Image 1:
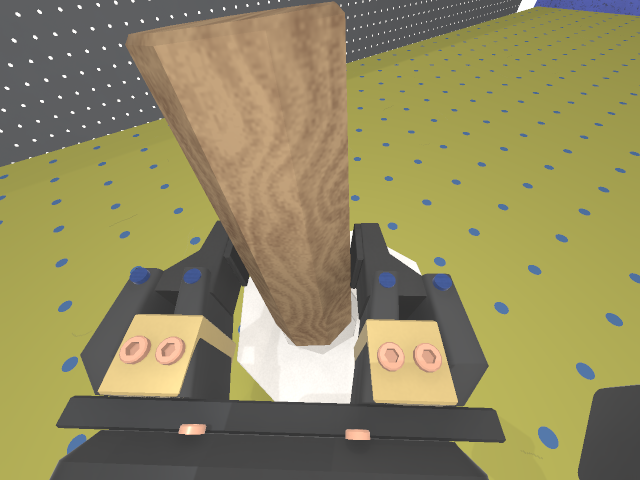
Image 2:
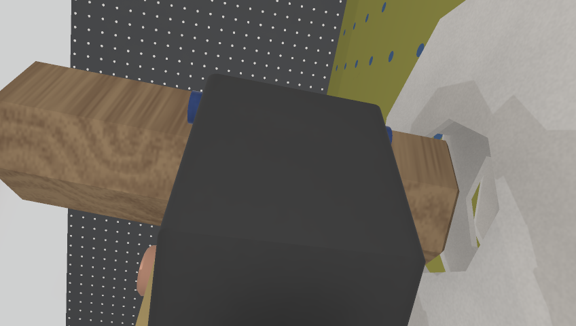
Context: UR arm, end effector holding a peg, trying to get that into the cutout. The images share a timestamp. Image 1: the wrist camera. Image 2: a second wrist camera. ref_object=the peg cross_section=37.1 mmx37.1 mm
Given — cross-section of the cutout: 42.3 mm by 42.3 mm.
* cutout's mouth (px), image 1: (317,308)
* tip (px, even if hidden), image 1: (314,309)
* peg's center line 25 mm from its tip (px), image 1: (307,281)
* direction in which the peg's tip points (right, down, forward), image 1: [0.10, 0.69, 0.71]
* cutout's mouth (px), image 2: (436,195)
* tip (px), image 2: (420,203)
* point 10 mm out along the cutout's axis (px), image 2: (404,190)
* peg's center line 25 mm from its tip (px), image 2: (336,186)
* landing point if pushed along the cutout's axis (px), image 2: (434,205)
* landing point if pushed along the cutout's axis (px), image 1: (314,312)
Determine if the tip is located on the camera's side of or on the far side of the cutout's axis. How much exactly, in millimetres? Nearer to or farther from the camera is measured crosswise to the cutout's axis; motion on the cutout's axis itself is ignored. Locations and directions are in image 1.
2.0 mm to the camera's side
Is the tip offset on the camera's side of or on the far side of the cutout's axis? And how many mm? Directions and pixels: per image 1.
2.0 mm to the camera's side
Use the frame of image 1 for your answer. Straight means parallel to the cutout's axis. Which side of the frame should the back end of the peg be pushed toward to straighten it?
Right
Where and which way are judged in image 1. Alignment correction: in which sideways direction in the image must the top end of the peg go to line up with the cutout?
Right
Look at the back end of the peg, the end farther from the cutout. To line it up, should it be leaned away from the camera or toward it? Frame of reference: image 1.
Toward it
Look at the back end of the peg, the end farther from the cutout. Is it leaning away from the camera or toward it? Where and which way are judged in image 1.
Away
